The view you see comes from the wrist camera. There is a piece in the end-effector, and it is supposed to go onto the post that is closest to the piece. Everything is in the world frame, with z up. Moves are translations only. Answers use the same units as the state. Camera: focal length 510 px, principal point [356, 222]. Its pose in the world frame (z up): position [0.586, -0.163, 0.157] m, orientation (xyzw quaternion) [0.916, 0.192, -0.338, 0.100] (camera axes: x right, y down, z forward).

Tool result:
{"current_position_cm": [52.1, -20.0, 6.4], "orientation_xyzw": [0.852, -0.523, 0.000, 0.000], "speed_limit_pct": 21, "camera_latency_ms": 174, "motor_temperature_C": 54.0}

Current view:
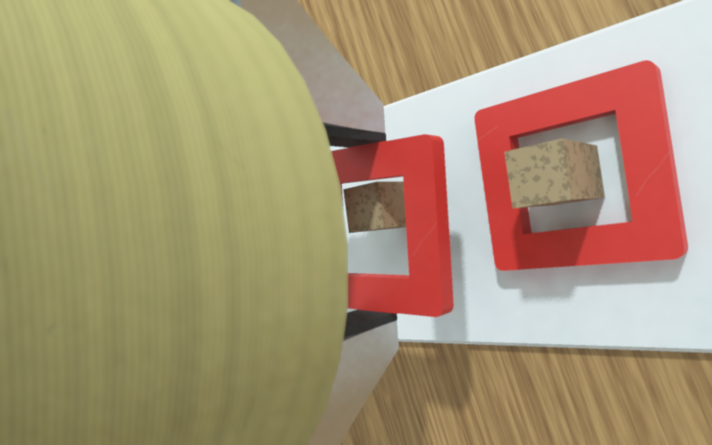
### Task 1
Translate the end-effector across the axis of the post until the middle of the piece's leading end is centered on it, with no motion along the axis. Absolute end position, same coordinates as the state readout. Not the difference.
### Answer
[51.4, -19.8, 6.4]
